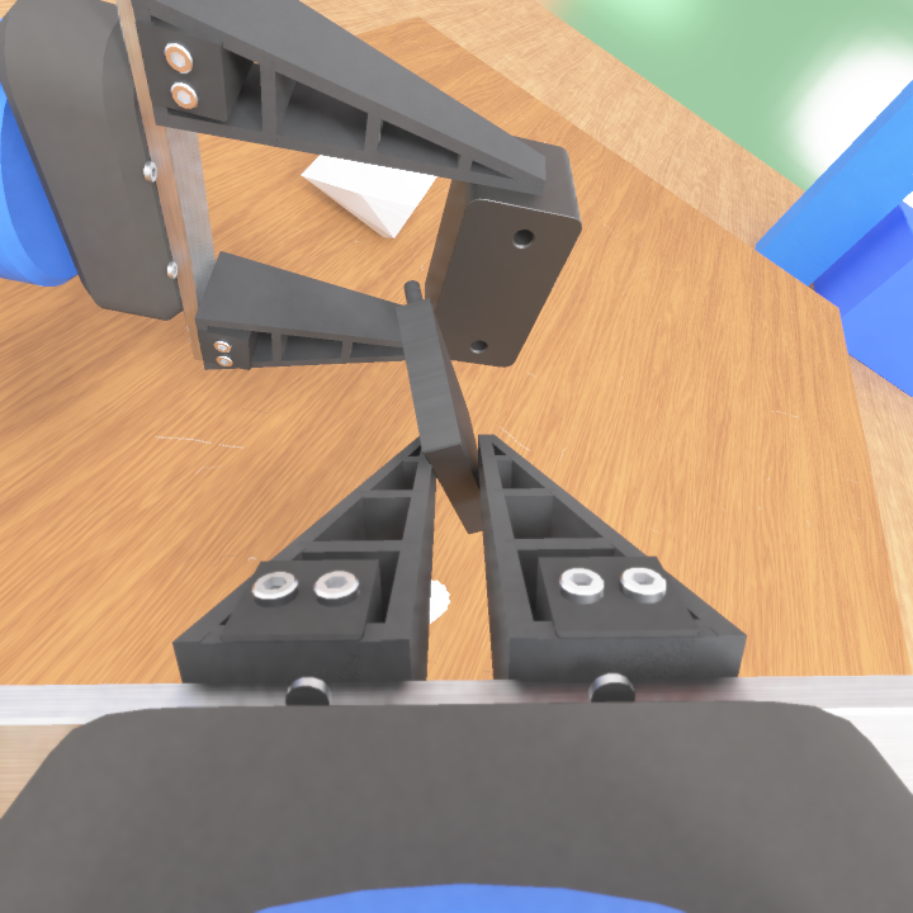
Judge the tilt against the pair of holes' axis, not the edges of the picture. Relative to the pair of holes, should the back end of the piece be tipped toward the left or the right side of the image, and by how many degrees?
Toward the left side, 10 degrees
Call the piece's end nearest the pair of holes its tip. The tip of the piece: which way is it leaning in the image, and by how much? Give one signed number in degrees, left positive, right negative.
10°
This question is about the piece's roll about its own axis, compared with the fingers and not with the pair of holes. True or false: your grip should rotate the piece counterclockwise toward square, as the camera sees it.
False
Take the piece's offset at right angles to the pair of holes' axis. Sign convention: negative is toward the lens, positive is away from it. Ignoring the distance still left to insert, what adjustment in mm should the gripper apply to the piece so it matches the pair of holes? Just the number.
-1.7
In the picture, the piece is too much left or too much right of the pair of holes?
Too much left
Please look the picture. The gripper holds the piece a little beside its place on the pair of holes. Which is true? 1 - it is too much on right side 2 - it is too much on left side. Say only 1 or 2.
2
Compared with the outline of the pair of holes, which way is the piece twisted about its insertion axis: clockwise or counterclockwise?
It's twisted counterclockwise.
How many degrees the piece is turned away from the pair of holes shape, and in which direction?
25° counterclockwise
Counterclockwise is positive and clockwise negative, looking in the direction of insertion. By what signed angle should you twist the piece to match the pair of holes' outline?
-25°
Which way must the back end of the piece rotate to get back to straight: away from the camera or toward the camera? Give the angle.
Toward the camera, 2°
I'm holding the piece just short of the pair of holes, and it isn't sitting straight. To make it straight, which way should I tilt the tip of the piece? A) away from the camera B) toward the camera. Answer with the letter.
A
